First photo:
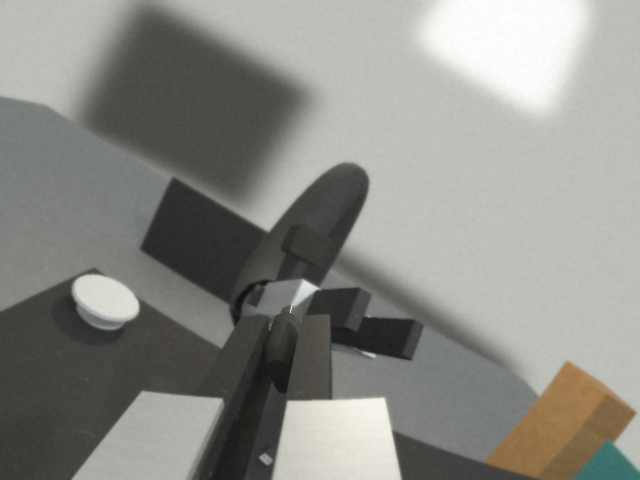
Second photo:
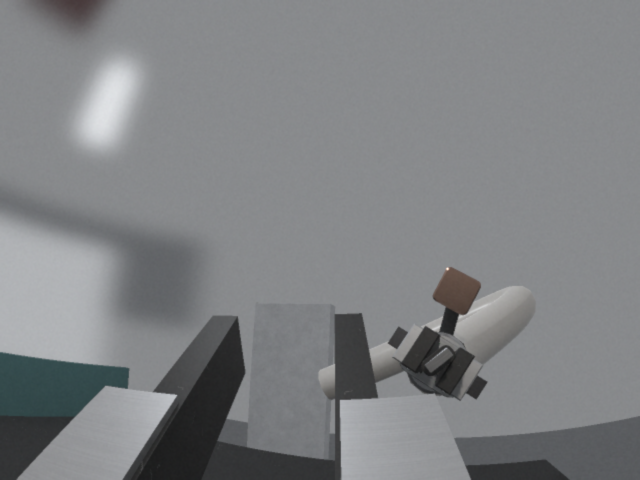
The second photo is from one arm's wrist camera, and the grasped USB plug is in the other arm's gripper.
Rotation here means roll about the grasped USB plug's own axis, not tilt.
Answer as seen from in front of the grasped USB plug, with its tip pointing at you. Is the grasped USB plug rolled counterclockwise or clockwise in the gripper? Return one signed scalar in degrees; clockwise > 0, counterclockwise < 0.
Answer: +19
